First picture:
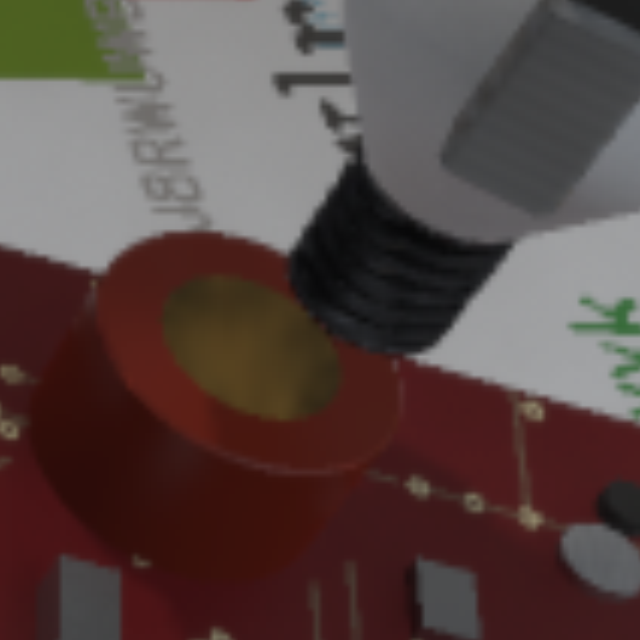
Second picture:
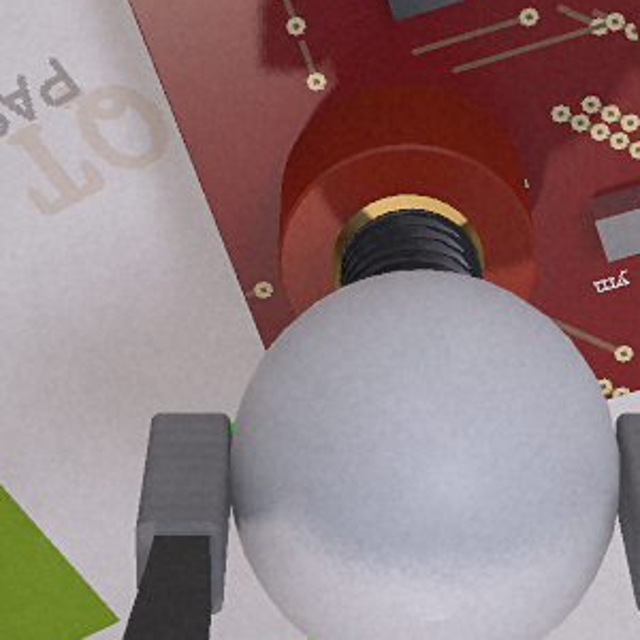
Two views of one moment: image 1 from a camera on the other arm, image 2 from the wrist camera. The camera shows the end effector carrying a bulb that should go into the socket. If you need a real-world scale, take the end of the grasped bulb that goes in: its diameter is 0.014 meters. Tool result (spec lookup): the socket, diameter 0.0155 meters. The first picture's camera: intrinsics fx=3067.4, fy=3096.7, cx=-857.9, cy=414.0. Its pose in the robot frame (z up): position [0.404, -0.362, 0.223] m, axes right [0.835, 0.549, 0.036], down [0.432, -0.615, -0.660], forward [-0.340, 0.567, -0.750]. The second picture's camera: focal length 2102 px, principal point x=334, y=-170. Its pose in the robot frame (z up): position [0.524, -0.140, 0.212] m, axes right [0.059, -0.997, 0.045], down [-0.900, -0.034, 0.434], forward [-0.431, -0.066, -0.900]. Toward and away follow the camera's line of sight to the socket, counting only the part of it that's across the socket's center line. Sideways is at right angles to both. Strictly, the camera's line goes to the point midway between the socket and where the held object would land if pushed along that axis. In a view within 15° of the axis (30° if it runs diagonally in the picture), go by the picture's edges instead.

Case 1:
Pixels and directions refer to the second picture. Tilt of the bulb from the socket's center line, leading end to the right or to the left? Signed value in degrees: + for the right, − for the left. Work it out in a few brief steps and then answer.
Leading end at x=410, y=268
30 mm back along its center line: x=422, y=451
If it were straight, that would be at x=422, y=451
The difference has a component of 0.0 px to the left
At about 12.04 px/mm, that's 0.0 / 12.04 = 0.0 mm
Its back end leans asin(0.0 / 30) = 0° that way
Answer: 0

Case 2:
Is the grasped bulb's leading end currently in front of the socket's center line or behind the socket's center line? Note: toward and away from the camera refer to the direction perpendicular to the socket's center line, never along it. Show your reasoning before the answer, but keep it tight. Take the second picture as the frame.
The second picture: leading end at x=410, y=268, socket at x=407, y=263
The first picture: leading end at x=364, y=295, socket at x=251, y=346
Let g be the gap along the axis, d the offset away from the second picture's camera, and s the offset to the right in the second picture
s ≈ 0.2 mm
In the second picture it looks 0.5 mm out along the axis: 0.5 g + 0.87 d = 0.5
In the first picture it looks 8.1 mm out along the axis: 0.77 g - 0.12 d - 0.63 s = 8.1
Solving: g = 9.9 mm, d = -5.1 mm
Answer: in front

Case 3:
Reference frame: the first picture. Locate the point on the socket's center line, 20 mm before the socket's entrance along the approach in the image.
x=365, y=179

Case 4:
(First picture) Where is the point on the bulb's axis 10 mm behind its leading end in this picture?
x=425, y=210

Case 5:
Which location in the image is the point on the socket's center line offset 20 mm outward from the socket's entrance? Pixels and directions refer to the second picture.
x=414, y=372

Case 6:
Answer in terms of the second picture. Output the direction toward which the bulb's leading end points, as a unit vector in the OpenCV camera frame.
[0.00, -0.31, 0.95]

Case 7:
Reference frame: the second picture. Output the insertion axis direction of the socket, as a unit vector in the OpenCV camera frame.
[0.00, -0.31, 0.95]

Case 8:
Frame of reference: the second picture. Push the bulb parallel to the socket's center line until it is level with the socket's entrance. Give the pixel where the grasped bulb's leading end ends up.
x=406, y=219

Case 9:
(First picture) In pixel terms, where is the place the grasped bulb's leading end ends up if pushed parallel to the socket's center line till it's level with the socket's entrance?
x=307, y=374
